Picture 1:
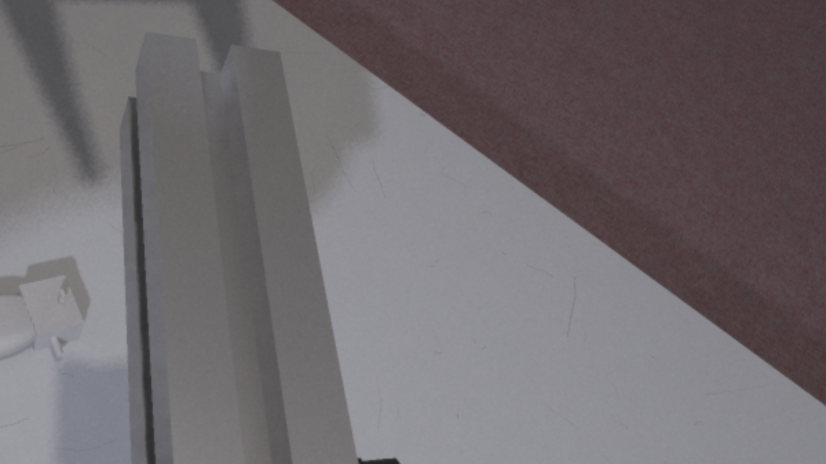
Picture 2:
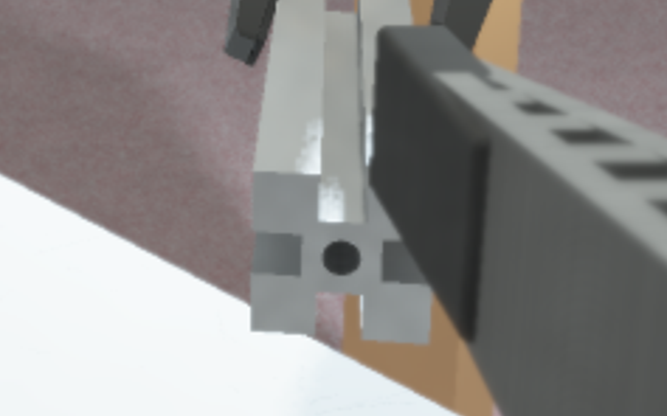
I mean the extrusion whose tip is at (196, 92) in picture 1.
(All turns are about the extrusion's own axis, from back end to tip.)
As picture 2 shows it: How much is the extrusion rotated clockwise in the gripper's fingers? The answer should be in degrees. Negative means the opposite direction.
-20
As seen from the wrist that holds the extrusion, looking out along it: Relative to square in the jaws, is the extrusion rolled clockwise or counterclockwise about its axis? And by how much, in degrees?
20° clockwise
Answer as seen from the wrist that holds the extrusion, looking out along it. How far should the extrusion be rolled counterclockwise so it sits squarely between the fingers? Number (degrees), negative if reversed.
20
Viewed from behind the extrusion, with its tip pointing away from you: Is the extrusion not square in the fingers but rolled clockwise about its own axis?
yes
